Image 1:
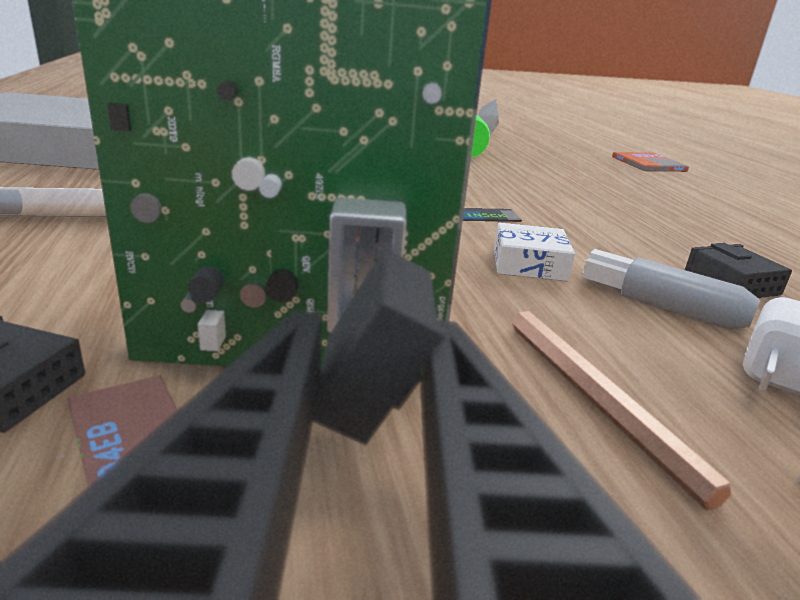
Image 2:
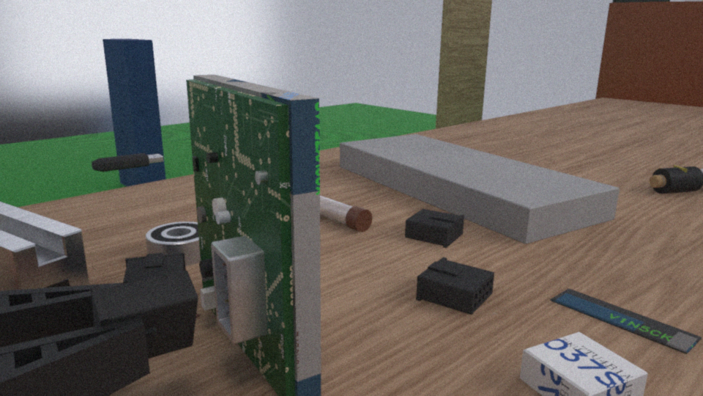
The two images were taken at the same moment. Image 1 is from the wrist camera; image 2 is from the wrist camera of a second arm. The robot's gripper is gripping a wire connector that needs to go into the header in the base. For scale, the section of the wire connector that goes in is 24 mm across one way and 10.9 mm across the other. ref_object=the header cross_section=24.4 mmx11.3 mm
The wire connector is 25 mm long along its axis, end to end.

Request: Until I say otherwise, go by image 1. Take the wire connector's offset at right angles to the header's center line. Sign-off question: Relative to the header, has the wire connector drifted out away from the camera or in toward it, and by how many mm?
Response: Out away from the camera, 0.8 mm
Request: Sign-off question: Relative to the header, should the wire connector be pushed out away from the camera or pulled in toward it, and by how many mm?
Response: In toward the camera, 0.8 mm
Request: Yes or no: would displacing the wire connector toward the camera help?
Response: Yes
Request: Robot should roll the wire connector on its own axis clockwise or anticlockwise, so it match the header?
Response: anticlockwise
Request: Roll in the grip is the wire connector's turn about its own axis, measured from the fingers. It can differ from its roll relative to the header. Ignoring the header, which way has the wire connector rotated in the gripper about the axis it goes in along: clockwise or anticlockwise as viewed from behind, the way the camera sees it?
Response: clockwise
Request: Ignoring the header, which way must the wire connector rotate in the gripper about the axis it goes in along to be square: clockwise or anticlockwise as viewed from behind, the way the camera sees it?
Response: anticlockwise
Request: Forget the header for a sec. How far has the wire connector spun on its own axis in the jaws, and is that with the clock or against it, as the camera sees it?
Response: 26 degrees with the clock
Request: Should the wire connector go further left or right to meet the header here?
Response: left
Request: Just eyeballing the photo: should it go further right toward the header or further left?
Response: It should go further left.
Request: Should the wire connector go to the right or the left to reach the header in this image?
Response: The left
